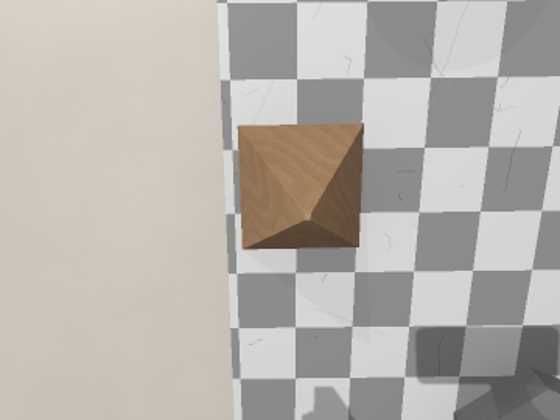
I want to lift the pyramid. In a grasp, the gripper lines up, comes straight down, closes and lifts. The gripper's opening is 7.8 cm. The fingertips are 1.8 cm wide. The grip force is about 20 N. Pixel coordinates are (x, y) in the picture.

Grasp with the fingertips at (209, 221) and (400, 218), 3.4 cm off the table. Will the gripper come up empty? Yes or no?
No
